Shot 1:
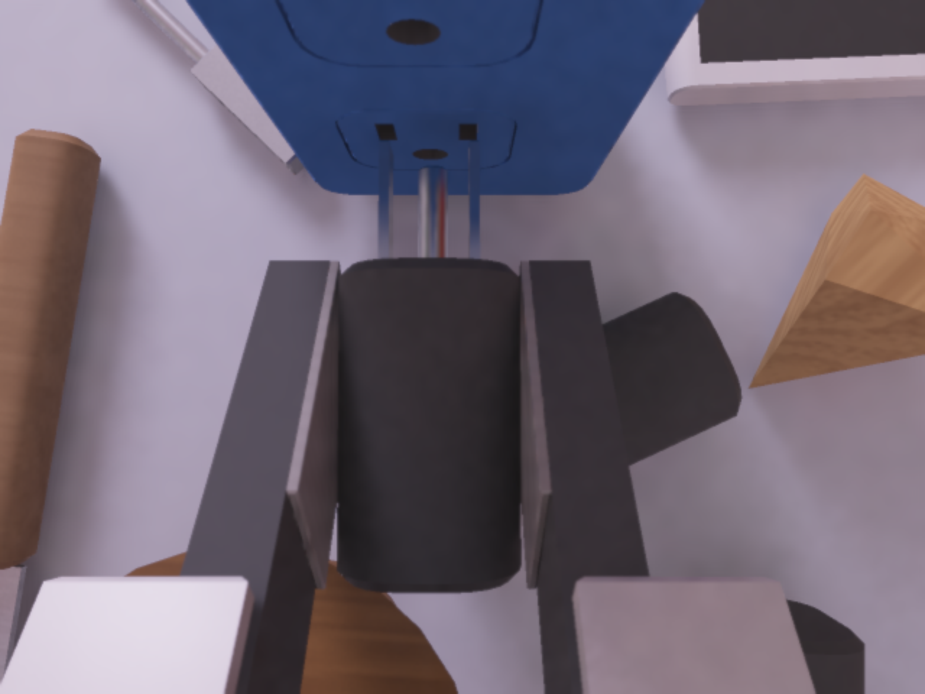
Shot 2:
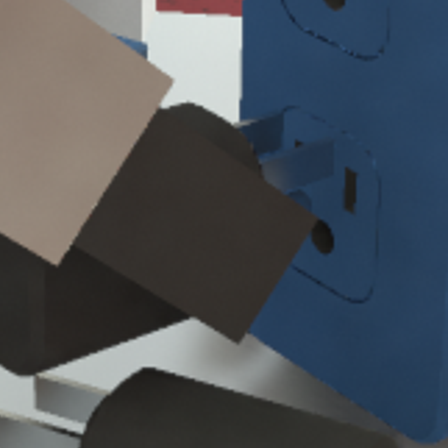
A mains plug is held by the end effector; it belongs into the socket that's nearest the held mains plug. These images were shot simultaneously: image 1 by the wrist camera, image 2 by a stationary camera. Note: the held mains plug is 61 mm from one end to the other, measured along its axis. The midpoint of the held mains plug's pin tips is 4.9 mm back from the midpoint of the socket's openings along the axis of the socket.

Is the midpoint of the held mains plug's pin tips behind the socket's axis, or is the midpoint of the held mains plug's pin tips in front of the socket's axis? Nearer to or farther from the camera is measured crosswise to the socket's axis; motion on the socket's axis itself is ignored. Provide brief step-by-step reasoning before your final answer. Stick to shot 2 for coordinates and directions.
Shot 2: leading end at (305, 170), socket at (323, 205)
Shot 1: leading end at (431, 157), socket at (428, 143)
Let g be the gap along the axis, d the offset away from shot 2's camera, and s the offset downward in shot 2
s ≈ -6.2 mm
In shot 2 it looks 0.9 mm out along the axis: 0.81 g + 0.59 d + 0.01 s = 0.9
In shot 1 it looks 0.5 mm across the axis (right is positive): -0.81 d + 0.58 s = 0.5
Solving: g = 4.9 mm, d = -5.1 mm
=> In front

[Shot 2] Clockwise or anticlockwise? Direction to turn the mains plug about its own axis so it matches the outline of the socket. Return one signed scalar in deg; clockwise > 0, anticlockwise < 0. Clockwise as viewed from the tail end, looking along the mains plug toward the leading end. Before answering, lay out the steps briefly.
Across its leading end, its midline runs from (303, 215) to (307, 124)
Matched to the socket, that would run from (303, 215) to (307, 124)
So it's rolled about 0°
=> 0

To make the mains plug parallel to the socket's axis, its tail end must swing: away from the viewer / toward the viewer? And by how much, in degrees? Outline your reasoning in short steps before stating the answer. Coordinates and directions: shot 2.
Leading end at (305, 170)
50 mm back along its center line: (48, 254)
If it were straight, that would be at (48, 254)
The difference has a component of 0.0 px toward the viewer
At about 3.33 px/mm, that's 0.0 / 3.33 = 0.0 mm
Its tail end leans asin(0.0 / 50) = 0° that way
=> 0°

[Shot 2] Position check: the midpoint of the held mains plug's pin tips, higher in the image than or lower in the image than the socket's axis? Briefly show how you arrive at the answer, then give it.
Leading end at (305, 170), socket at (323, 205)
Gap along the axis ≈ 4.9 mm
Pushed straight in, it lands at (328, 163)
Its miss has a component of 38.2 px toward the top of the picture
Scale that way ≈ 6.11 px/mm
Offset = 38.2 / 6.11 = 6.3 mm
=> Higher
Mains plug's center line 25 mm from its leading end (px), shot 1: (431, 322)
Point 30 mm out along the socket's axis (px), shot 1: (428, 327)
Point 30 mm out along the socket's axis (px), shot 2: (177, 254)
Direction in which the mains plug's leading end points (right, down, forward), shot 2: [0.77, -0.25, 0.58]
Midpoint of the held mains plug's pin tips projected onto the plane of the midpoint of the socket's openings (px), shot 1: (431, 125)

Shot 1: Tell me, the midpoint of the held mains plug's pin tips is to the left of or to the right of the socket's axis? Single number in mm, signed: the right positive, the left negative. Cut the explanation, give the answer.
0.5
